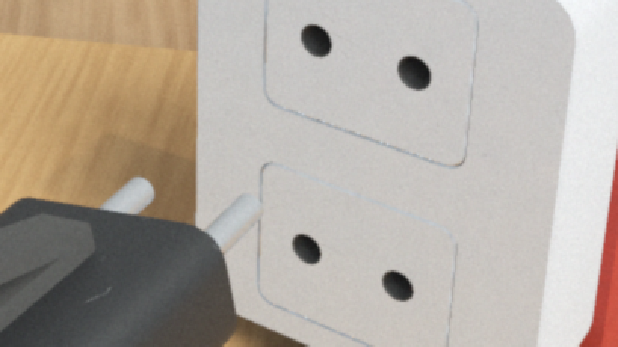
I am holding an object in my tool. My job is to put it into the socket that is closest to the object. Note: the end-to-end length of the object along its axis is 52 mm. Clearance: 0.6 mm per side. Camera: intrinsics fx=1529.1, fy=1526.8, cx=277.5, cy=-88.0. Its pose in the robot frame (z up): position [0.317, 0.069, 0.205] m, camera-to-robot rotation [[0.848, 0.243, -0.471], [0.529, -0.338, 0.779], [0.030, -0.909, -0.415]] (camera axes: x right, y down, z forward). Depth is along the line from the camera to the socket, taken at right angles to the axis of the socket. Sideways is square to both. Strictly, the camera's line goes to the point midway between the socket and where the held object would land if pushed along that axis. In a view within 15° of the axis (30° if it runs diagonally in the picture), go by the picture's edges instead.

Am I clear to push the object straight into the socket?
No. Turn the object 12° clockwise, as seen from its rear end. Then slide it straight in.
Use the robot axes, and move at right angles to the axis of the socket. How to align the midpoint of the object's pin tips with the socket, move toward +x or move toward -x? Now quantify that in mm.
+x, 0.3 mm
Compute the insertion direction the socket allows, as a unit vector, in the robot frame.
[0.00, 1.00, 0.00]
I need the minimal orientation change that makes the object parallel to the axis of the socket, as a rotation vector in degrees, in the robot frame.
[-1, 0, -2]
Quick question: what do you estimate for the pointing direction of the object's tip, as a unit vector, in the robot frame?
[-0.04, 1.00, 0.01]
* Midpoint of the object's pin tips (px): [196, 196]
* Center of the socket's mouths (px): [364, 56]
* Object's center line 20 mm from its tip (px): [116, 271]
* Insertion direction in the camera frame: [0.53, -0.34, 0.78]
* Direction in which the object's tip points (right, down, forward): [0.50, -0.36, 0.79]
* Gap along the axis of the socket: 49.5 mm
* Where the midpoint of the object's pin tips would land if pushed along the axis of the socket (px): [362, 56]
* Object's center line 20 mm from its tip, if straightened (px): [111, 268]
